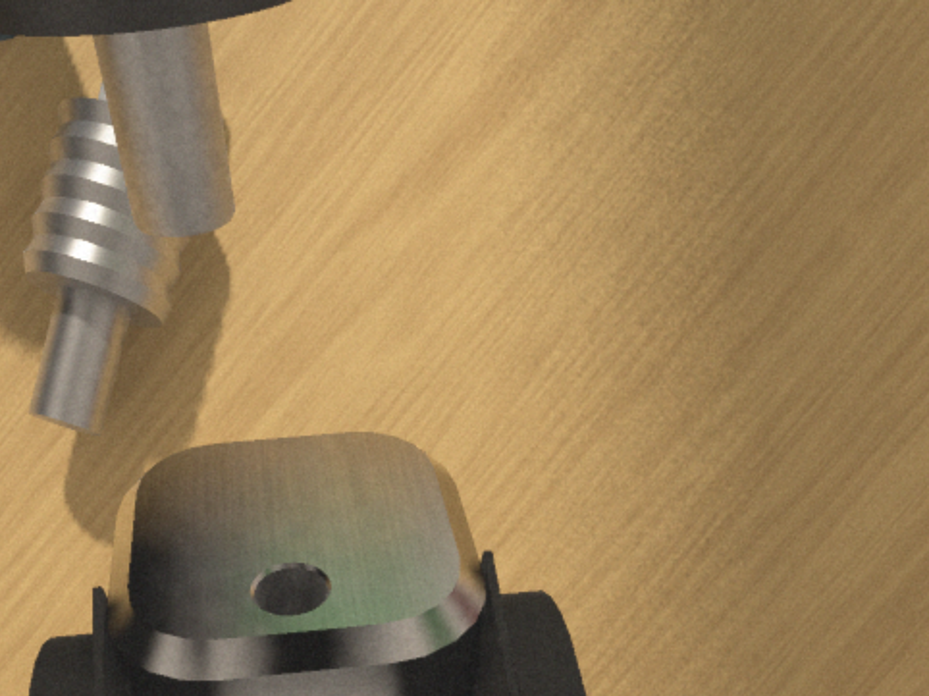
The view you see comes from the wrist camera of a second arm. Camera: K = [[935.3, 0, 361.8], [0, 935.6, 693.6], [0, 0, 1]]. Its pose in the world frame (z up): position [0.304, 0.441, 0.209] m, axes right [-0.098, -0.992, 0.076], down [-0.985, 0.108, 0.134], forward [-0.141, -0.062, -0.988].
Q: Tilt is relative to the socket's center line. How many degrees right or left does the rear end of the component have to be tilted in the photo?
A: 2° right.
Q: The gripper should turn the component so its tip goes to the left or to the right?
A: So the tip goes to the left.
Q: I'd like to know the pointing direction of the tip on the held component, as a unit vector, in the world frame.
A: [-0.79, -0.03, -0.61]
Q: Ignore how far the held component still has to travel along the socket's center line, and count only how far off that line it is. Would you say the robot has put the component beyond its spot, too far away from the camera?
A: No
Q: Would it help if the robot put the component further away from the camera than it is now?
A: Yes
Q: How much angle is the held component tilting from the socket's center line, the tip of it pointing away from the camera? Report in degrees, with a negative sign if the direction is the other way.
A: -2
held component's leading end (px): (185,219)
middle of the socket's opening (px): (290,588)
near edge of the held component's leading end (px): (186,237)
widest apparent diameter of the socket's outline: 73 px
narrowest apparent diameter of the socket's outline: 48 px
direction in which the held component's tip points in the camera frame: [0.06, 0.70, 0.71]
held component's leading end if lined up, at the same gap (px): (247,197)
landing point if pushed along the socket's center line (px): (248,613)
